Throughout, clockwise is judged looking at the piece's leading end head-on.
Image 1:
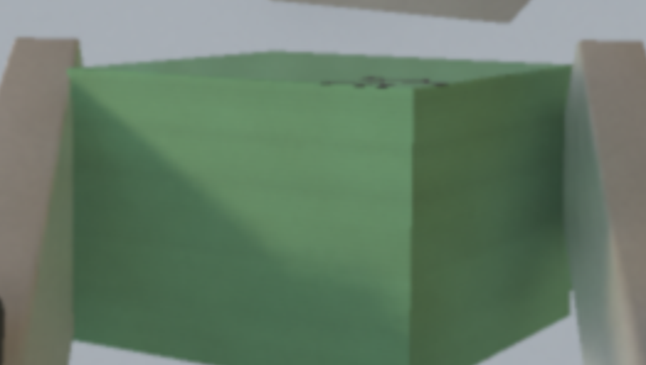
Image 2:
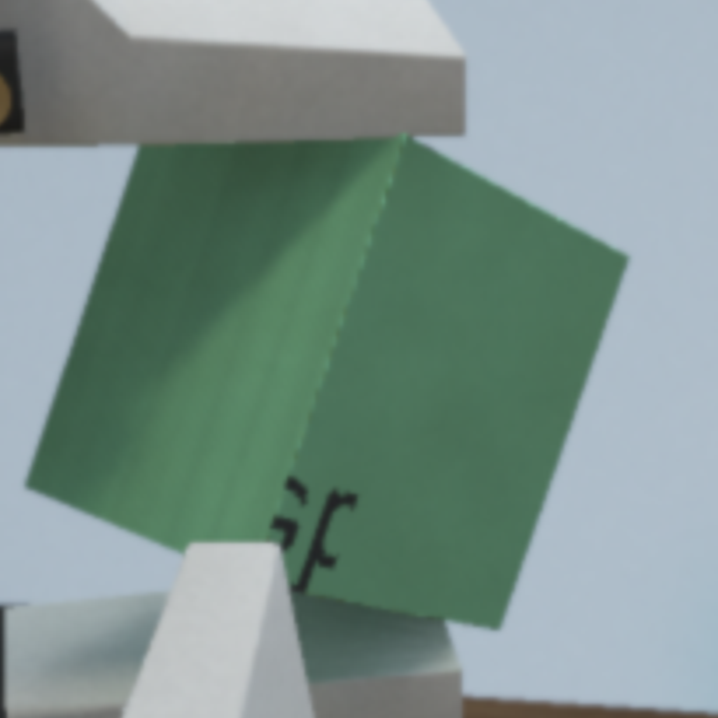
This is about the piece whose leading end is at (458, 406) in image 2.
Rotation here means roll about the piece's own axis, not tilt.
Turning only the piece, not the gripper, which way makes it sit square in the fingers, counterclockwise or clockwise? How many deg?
30 deg counterclockwise
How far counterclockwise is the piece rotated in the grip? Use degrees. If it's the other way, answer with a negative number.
-30
